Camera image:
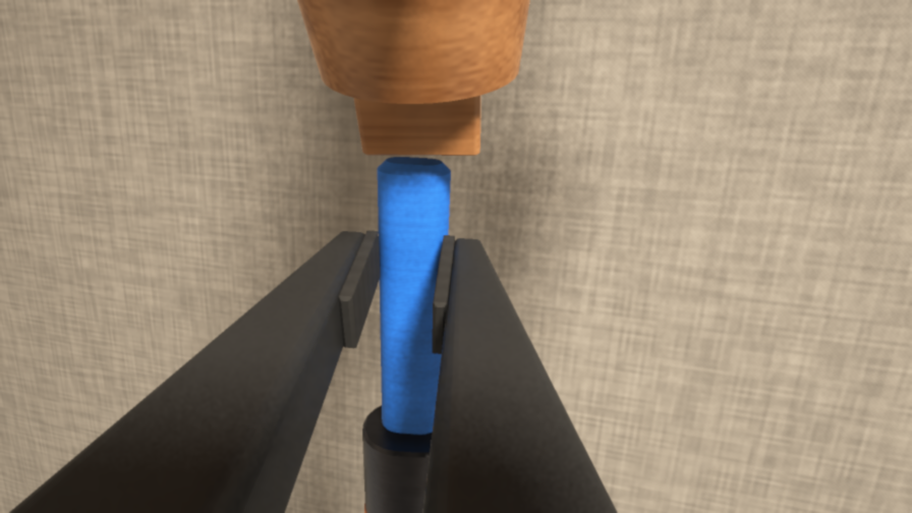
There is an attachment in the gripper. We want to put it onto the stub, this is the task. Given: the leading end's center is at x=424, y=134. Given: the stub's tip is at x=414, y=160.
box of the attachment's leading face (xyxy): [361, 115, 481, 156]
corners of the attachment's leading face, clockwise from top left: x=377, y=115, x=481, y=115, x=479, y=156, x=361, y=156
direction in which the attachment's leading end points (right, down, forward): [0.02, 0.75, 0.67]
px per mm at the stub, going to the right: 6.5
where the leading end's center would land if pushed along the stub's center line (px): x=424, y=162
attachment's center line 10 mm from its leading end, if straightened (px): x=426, y=62

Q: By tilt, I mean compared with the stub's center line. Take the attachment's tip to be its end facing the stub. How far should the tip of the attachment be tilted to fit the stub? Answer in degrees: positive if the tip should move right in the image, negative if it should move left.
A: -5.0°

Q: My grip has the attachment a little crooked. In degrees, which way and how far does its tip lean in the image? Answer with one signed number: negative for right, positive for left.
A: -5.0°

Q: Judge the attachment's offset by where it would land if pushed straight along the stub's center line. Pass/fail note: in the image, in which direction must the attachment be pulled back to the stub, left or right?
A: Left

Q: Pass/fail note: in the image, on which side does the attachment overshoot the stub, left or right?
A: Right

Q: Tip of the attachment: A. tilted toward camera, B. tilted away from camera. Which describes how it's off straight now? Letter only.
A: B

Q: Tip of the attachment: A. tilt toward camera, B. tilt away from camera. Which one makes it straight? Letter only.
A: A

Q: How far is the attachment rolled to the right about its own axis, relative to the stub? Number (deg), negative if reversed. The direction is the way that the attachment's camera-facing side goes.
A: 0.0

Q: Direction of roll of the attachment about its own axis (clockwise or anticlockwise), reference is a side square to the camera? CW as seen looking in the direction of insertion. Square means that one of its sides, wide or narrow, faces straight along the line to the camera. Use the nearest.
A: clockwise
